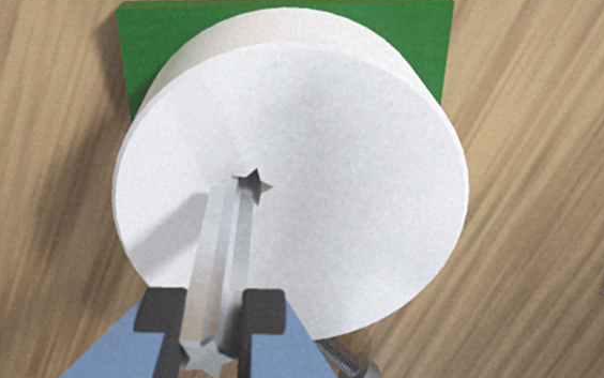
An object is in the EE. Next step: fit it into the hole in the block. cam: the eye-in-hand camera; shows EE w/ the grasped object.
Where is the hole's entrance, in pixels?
[250, 187]

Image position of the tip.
[230, 196]

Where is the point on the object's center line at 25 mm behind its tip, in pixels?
[221, 254]

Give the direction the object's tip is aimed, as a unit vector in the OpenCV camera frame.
[0.03, -0.43, 0.90]

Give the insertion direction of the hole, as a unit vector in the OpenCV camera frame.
[0.01, -0.45, 0.89]

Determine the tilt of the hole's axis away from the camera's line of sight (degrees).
32 degrees

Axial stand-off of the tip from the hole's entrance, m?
0.0040 m

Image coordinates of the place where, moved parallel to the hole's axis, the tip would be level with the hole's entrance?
[231, 188]

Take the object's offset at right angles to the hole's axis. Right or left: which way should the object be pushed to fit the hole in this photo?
It should be pushed to the right.

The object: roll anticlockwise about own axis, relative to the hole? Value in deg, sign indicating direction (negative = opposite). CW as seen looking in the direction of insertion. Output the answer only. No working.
-2

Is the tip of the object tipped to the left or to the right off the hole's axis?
right

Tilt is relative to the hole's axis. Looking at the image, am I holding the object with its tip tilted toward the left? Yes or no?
No

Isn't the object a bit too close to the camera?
No
